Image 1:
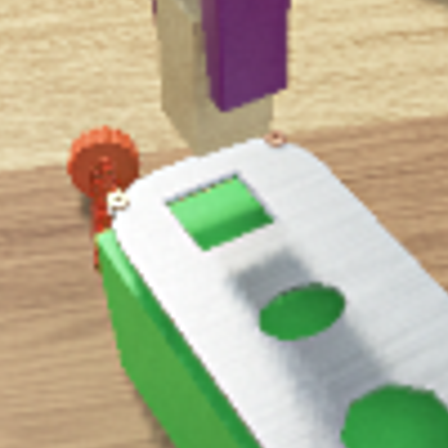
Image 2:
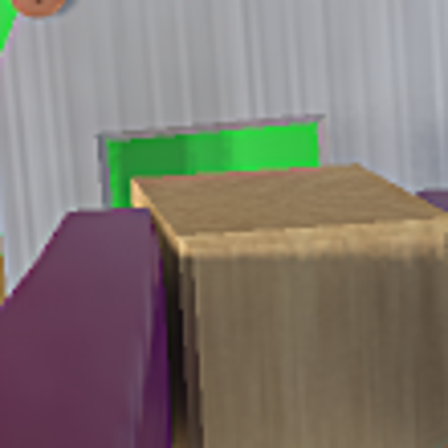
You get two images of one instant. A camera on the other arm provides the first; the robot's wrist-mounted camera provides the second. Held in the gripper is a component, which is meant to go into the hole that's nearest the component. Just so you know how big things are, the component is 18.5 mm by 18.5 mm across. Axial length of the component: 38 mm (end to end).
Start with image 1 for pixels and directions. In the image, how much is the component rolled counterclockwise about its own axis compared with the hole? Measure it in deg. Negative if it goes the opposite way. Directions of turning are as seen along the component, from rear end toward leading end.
-2
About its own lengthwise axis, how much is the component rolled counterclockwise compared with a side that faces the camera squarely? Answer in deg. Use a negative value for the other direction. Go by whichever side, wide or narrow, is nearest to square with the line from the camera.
26
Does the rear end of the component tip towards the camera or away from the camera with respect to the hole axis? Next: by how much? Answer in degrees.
Towards, 1 deg
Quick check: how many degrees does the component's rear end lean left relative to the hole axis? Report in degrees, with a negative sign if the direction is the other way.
-2
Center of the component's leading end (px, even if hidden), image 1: (216, 124)
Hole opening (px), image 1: (219, 209)
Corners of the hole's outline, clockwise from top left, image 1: (165, 200), (235, 171), (275, 218), (203, 250)
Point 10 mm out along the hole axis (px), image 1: (217, 179)
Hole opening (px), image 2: (221, 237)
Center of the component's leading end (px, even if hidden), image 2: (249, 281)
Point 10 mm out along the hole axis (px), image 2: (232, 255)
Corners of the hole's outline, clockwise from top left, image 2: (107, 142), (318, 123), (333, 330), (126, 350)
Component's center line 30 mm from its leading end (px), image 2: (307, 346)
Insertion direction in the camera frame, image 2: [-0.11, -0.21, 0.97]
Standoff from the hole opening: 26.4 mm
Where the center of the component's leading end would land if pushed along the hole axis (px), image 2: (219, 231)
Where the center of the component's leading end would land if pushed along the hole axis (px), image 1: (221, 208)
